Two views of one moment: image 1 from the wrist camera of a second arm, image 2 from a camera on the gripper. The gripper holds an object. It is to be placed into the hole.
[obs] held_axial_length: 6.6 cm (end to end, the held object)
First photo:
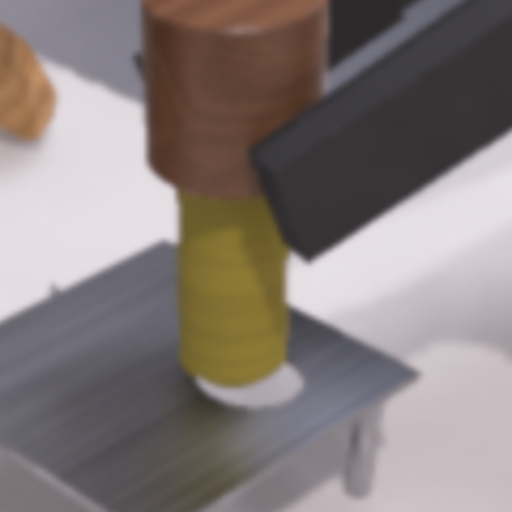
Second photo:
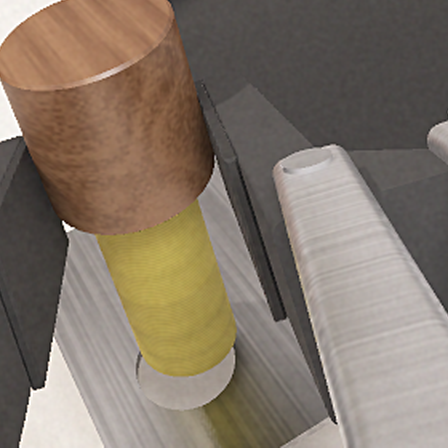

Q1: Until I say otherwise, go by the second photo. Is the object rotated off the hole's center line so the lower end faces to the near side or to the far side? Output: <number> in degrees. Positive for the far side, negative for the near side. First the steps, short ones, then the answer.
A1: If it were straight, the object would be seen about 38° from end-on
It's seen about 41° from end-on
Its upper end leans 41 - 38 = 3° to the far side, so its lower end points to the near side
Answer: -3
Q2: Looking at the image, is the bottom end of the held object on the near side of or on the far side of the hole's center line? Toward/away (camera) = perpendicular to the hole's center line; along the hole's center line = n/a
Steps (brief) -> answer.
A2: The second photo: lower end at (189,340), hole at (184,361)
The first photo: lower end at (232,363), hole at (250,375)
Let g be the gap along the axis, d the offset away from the second photo's camera, and s the offset to the right in the second photo
s ≈ 2.2 mm
In the second photo it looks 2.9 mm out along the axis: 0.6 g + 0.8 d - 0.01 s = 2.9
In the first photo it looks 1.7 mm out along the axis: 0.83 g - 0.38 d + 0.42 s = 1.7
Solving: g = 1.9 mm, d = 2.2 mm
Answer: Far side
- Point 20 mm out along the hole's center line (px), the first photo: (259,272)
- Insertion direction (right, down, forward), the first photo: [-0.01, 0.78, 0.63]
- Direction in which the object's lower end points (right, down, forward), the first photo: [0.06, 0.76, 0.64]
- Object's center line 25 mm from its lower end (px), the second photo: (153,238)
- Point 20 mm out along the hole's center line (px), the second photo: (155,289)
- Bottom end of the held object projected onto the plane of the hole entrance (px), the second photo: (192,347)
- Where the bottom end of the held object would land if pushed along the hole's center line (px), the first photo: (231,372)
